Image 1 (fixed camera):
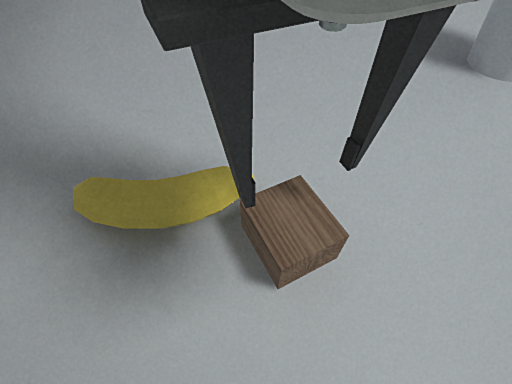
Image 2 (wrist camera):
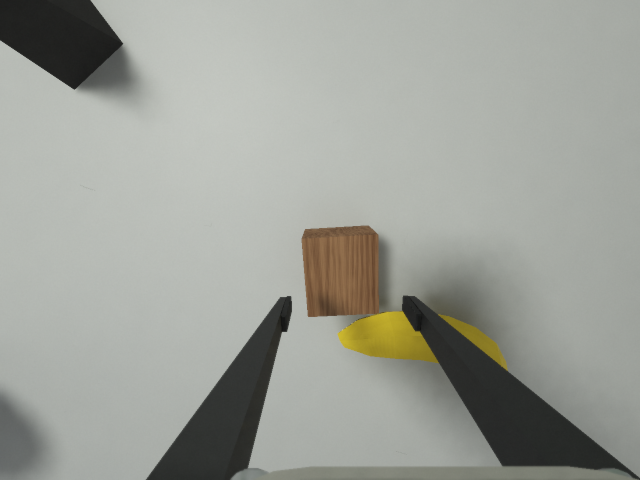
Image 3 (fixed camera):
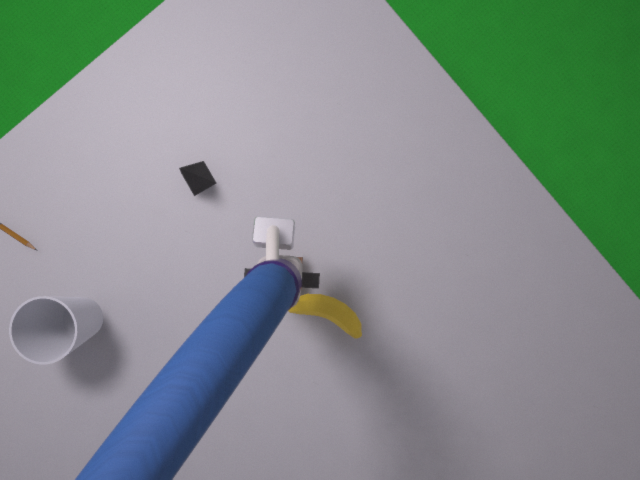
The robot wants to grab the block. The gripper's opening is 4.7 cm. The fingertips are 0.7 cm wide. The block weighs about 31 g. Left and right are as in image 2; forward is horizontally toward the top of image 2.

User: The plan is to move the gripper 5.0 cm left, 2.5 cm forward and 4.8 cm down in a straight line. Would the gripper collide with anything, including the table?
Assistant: Yes.
